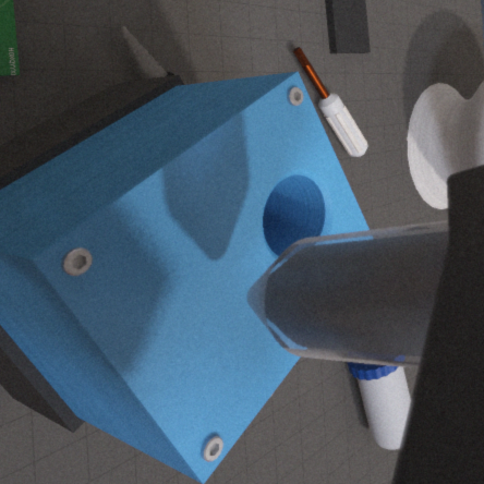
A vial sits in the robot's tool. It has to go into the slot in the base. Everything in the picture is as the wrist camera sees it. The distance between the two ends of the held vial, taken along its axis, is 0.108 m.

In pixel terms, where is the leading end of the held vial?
(258, 296)

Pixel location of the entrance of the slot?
(299, 216)

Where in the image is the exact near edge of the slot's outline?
(268, 210)

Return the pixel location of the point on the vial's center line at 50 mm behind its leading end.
(414, 293)

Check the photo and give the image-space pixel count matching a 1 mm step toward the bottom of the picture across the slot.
3.5

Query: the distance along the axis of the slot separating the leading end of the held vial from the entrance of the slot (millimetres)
16 mm

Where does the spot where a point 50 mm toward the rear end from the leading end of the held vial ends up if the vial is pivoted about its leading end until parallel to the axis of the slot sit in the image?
(439, 333)

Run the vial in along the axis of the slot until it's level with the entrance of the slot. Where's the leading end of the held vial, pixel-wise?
(216, 287)

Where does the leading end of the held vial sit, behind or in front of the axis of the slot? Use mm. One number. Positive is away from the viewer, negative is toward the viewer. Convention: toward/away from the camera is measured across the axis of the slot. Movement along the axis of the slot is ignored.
-23

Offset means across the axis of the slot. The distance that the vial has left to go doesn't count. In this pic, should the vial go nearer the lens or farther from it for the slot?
Farther

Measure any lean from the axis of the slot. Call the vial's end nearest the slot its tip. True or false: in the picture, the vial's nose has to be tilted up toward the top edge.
True

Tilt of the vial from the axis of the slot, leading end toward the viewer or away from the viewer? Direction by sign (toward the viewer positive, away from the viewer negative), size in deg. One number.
-9

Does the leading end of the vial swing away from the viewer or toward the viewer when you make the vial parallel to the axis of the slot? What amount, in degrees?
toward, 9°
